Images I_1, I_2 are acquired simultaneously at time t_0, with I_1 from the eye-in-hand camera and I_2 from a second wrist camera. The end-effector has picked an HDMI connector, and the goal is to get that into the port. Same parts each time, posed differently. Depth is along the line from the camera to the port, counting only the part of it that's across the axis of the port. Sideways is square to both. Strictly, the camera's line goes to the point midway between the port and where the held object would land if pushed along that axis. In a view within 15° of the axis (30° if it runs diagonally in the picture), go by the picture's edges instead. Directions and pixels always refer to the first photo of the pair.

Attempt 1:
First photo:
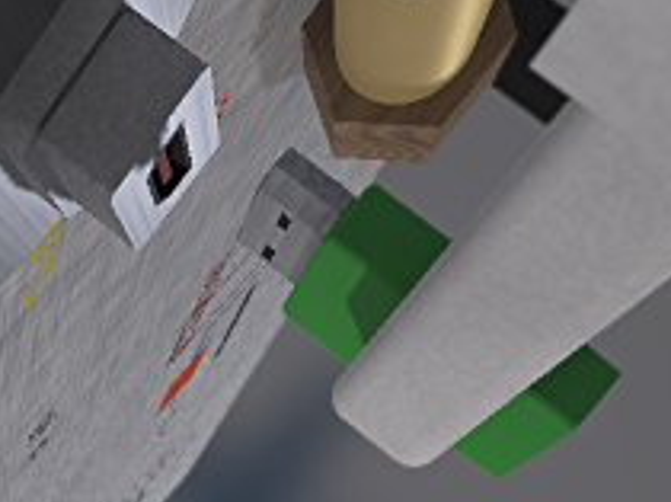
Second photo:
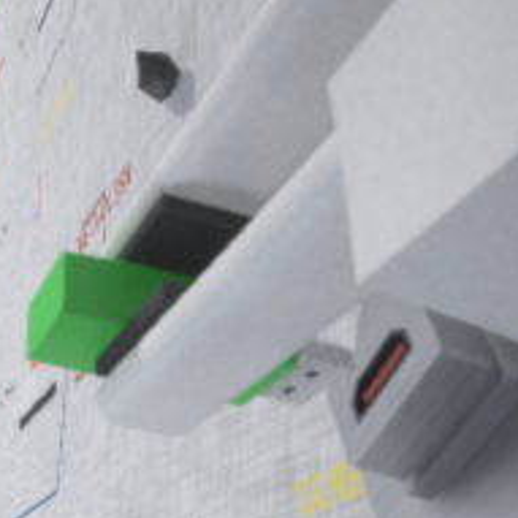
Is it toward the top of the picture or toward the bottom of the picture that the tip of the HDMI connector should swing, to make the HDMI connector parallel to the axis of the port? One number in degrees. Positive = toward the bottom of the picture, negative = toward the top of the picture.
0

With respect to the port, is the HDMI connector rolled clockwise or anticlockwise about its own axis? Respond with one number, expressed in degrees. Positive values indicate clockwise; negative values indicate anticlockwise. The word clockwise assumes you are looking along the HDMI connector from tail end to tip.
23

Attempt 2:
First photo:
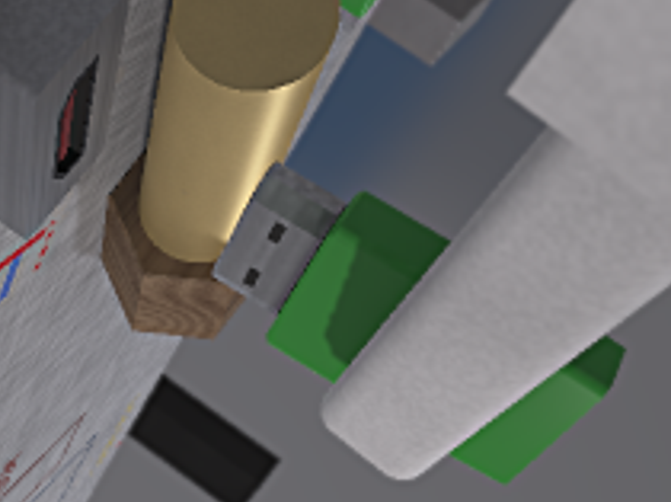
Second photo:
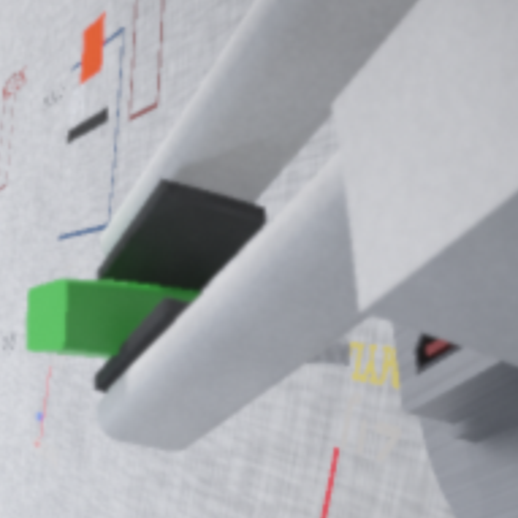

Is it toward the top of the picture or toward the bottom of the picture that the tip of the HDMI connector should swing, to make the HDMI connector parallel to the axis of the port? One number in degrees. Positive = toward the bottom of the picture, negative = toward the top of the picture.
-4

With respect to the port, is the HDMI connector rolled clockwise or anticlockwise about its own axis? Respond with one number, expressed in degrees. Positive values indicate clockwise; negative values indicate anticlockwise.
22

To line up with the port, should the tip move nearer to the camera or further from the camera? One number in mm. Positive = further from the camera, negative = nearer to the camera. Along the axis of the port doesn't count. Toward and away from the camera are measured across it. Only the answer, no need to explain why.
-5.9

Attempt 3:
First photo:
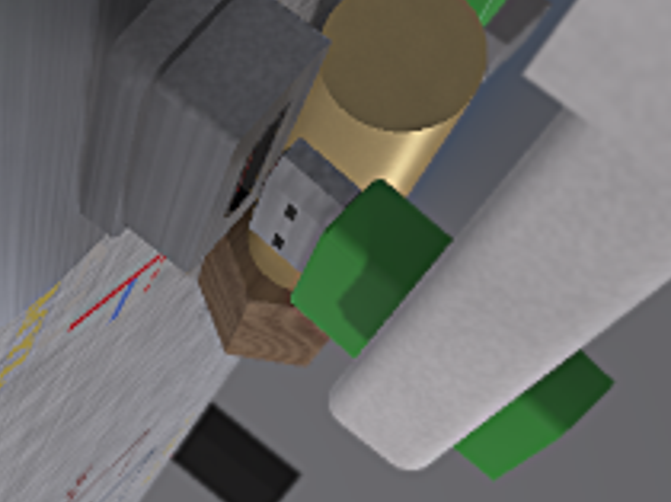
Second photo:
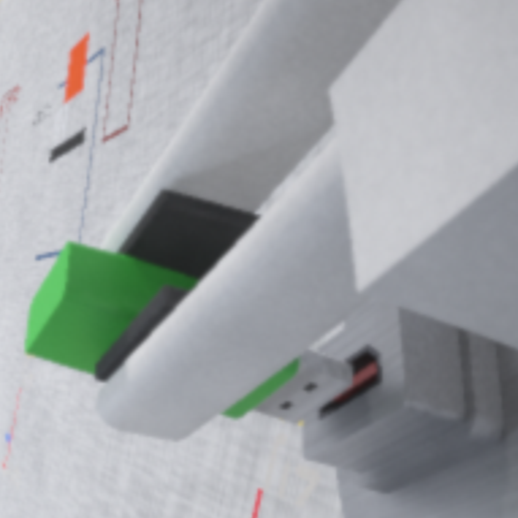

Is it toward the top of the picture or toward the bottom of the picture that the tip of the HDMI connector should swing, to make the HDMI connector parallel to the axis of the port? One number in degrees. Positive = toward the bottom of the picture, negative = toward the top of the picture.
3

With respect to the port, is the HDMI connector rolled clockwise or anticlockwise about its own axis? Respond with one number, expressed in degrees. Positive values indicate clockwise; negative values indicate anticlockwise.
-4

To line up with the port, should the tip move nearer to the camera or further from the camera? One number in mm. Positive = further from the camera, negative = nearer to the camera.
-2.7

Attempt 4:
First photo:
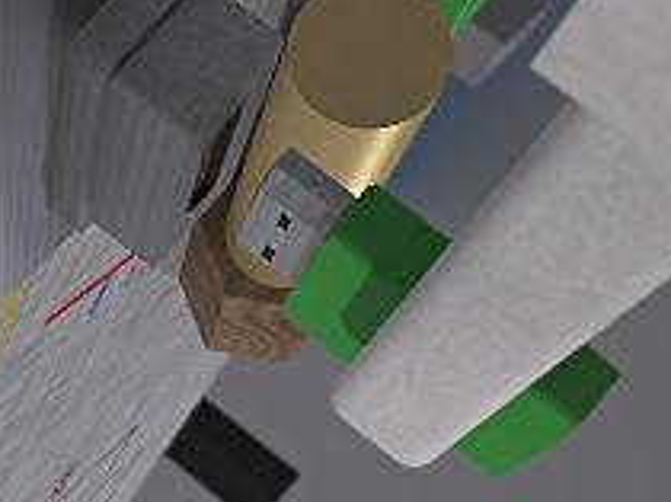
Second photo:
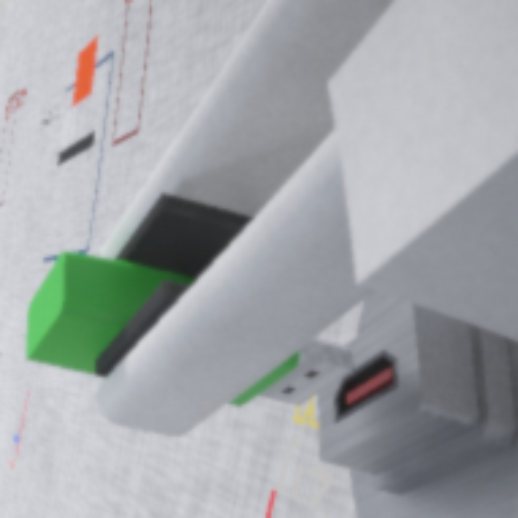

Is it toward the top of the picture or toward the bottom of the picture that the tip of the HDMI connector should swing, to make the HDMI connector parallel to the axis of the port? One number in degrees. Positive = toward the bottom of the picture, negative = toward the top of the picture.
0

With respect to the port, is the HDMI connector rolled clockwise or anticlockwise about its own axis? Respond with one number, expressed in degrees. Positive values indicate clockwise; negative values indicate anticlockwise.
0

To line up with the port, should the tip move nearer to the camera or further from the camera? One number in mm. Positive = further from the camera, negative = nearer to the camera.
0.0
